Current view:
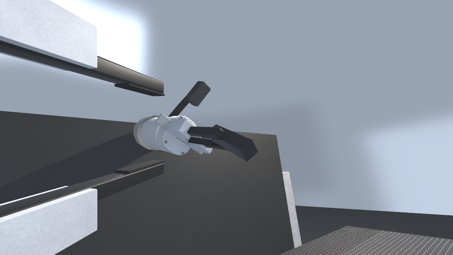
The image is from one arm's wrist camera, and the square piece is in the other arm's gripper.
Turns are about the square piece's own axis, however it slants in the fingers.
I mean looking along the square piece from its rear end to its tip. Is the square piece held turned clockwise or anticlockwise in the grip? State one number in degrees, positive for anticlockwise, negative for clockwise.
17
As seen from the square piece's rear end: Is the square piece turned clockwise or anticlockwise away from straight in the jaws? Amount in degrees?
17° anticlockwise
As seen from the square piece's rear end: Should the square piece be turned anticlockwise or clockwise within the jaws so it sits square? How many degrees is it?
17° clockwise
